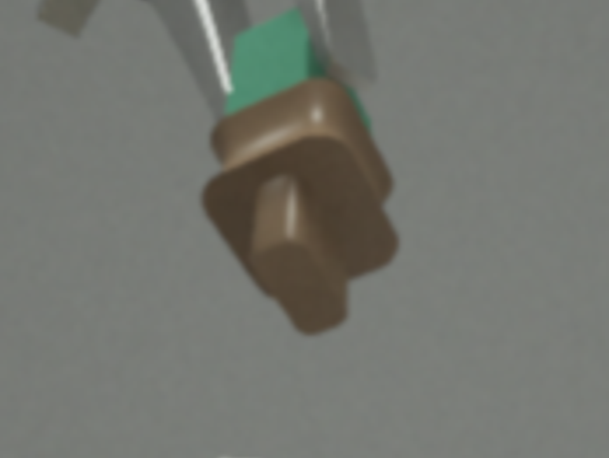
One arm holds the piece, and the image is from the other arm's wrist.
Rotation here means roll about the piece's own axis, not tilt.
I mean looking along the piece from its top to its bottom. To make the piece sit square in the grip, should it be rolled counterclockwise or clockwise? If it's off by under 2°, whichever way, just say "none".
Clockwise
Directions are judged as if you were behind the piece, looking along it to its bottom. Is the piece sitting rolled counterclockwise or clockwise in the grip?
Counterclockwise
